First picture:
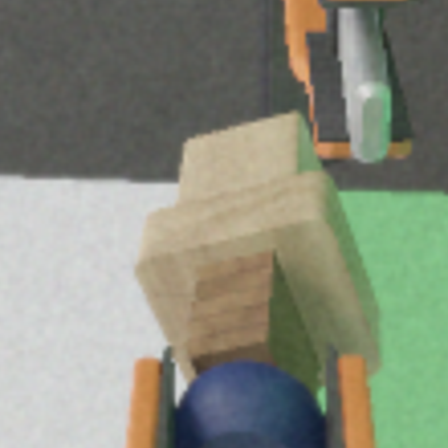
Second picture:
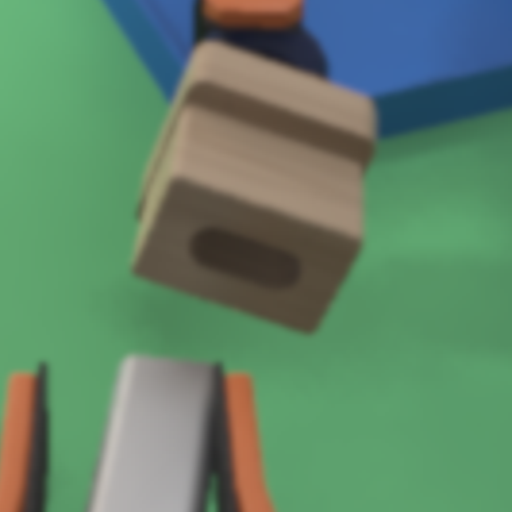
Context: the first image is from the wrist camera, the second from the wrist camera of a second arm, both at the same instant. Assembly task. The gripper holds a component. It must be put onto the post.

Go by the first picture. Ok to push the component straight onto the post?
No. Swing the component's tail end 3.4 deg right, pivoting on its leading end. Turn it 18.5 deg clockwise, as seen from its tail end. Shift the component 14 mm right and 6 mm toward the camera. Then slide it straight on.

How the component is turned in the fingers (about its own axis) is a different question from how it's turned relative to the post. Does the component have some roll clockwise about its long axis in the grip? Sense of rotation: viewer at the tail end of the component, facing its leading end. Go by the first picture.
No
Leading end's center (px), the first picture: (270,196)
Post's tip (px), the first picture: (371,128)
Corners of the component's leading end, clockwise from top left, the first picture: (183,139), (301,109), (353,251), (242,277)
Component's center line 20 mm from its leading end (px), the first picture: (262,294)
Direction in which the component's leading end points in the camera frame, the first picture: [0.05, -0.56, 0.82]
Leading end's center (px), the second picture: (245,259)
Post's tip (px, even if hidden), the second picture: (172,369)
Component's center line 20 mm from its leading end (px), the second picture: (254,161)
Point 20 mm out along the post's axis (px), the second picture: (190,270)
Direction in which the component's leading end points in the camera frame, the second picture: [-0.13, 0.56, -0.82]
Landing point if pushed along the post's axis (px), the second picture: (242,281)
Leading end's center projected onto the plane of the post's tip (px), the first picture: (269,177)
